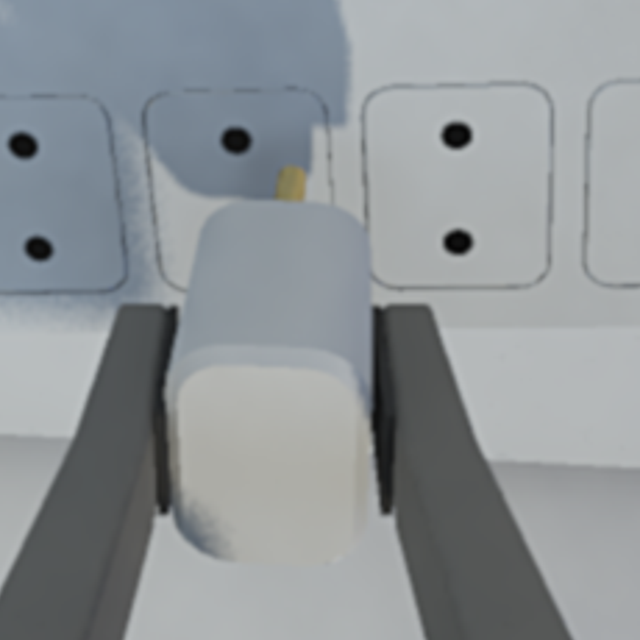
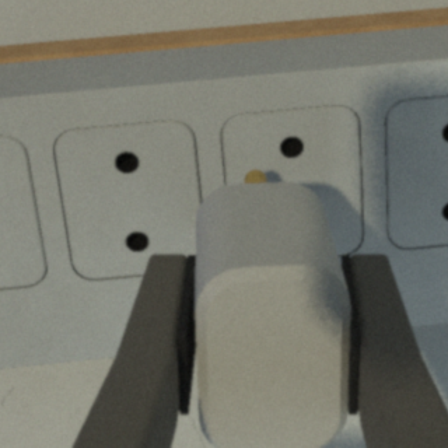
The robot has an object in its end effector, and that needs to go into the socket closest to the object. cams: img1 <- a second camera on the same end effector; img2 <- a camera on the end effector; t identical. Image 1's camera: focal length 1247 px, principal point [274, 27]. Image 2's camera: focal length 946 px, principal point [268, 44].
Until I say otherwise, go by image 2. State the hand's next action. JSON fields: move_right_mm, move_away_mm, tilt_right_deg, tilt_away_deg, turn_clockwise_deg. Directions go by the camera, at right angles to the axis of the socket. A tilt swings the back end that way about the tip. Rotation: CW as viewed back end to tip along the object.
{"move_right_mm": 9.0, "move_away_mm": 0.5, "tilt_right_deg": 0, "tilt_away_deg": 4, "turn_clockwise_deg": -4}
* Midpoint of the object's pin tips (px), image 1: [292, 230]
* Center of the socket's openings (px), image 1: [240, 194]
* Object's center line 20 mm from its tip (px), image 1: [283, 314]
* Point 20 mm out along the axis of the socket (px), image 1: [226, 261]
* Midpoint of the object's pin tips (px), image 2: [255, 222]
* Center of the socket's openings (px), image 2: [294, 187]
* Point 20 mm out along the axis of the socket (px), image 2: [304, 237]
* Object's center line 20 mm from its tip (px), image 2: [262, 273]
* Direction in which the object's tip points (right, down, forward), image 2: [-0.07, -0.28, 0.96]
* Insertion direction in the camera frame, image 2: [-0.08, -0.34, 0.94]
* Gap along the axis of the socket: 12.2 mm
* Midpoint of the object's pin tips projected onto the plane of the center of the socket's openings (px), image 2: [252, 192]
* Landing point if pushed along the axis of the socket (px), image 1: [296, 191]
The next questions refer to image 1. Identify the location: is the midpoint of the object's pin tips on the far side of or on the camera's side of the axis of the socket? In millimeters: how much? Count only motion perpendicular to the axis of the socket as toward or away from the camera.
2.2 mm to the camera's side
